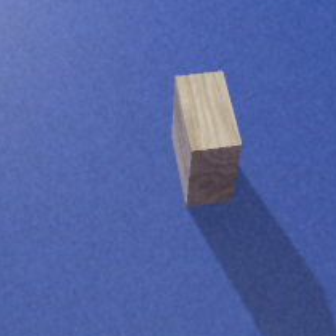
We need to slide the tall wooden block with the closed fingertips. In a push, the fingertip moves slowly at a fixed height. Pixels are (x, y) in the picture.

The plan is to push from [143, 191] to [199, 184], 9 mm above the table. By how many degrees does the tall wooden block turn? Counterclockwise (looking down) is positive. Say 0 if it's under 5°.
28
